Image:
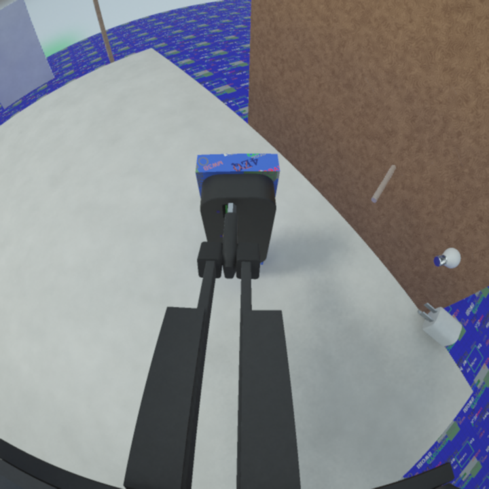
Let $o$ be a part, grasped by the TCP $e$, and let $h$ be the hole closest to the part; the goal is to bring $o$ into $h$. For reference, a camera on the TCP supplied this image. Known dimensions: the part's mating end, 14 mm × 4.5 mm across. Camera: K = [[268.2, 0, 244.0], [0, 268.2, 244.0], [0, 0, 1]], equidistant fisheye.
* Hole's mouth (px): (226, 211)
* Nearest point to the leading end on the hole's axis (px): (226, 216)

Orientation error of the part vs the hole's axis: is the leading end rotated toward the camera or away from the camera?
Away
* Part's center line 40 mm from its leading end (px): (229, 267)

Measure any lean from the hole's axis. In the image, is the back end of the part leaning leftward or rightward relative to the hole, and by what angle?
Leftward, 3°

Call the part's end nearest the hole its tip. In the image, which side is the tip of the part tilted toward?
Right
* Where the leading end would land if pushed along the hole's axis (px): (232, 205)
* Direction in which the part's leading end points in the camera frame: [0.01, -0.79, 0.62]
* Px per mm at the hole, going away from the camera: 0.9
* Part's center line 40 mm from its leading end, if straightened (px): (232, 274)
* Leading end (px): (232, 211)

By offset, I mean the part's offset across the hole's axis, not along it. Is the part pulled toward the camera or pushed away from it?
pulled

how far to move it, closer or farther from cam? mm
farther, 6 mm

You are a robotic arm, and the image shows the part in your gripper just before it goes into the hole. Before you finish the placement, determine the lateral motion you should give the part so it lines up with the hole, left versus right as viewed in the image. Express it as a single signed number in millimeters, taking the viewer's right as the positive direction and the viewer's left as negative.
-3 mm

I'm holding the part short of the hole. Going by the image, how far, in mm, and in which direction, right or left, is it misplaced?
3 mm, right
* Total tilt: 11 degrees
